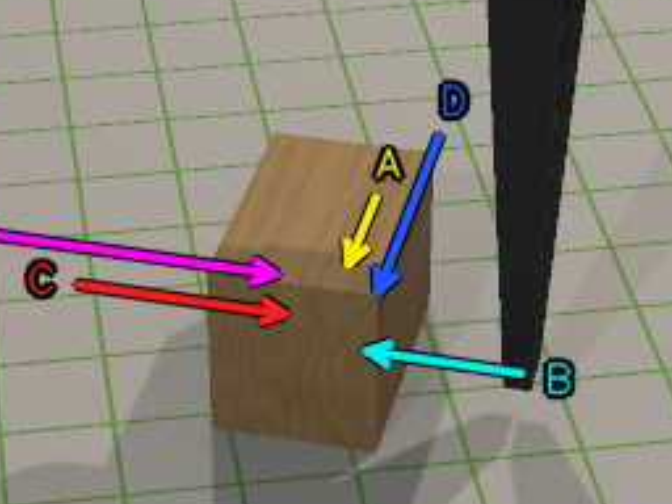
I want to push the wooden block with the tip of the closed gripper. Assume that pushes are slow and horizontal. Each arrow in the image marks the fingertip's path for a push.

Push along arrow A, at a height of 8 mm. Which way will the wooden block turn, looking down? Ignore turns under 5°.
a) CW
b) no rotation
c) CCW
b
